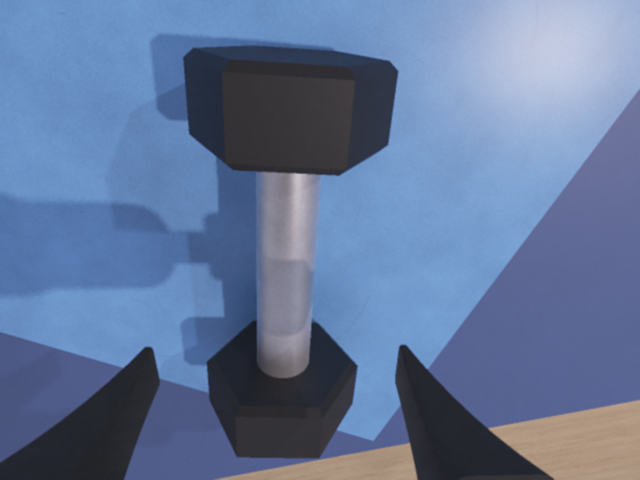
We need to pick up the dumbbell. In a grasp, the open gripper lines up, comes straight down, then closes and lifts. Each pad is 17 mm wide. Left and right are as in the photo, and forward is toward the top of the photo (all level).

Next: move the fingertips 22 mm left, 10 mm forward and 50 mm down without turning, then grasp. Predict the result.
It's held firmly, and lifts cleanly.

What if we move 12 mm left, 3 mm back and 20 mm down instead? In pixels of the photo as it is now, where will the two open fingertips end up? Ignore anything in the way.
[142, 332] and [355, 331]

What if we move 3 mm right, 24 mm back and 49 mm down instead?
[205, 327] and [378, 326]

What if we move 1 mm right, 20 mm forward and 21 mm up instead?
[120, 365] and [419, 363]

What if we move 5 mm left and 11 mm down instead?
[151, 342] and [376, 340]

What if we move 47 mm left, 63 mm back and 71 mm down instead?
[127, 360] and [274, 359]

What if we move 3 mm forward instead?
[154, 356] and [397, 354]

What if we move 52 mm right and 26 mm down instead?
[315, 312] and [518, 311]
